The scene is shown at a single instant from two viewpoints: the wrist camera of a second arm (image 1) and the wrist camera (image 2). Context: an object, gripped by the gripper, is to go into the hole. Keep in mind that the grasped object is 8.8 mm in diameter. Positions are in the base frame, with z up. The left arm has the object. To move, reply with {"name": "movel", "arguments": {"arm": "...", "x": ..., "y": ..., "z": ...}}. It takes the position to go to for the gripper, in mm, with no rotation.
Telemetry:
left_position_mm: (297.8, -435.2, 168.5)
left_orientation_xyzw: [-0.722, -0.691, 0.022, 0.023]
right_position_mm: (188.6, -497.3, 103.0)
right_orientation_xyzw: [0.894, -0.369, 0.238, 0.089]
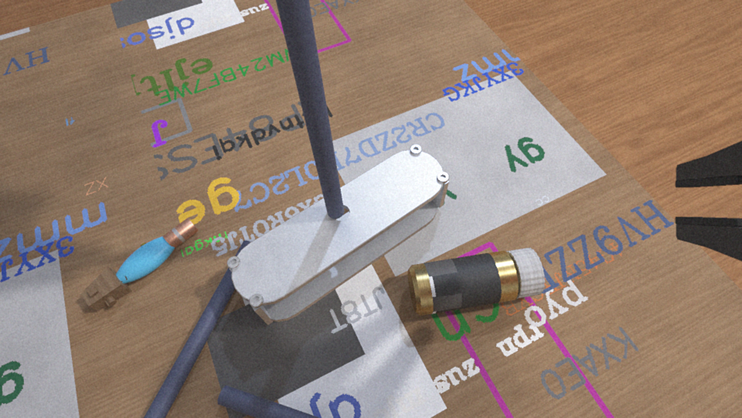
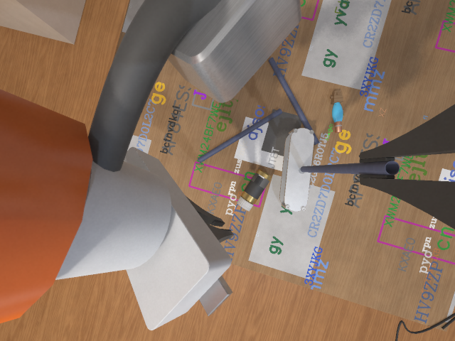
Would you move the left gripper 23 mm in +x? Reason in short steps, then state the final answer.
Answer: Now at (297.8, -435.2, 168.5)
Move by (23.0, 0.0, 0.0)
x: 297.8 + 23.0 = 320.8
y: -435.2 + 0.0 = -435.2
z: 168.5 + 0.0 = 168.5
Answer: {"name": "movel", "arguments": {"arm": "left", "x": 320.8, "y": -435.2, "z": 168.5}}
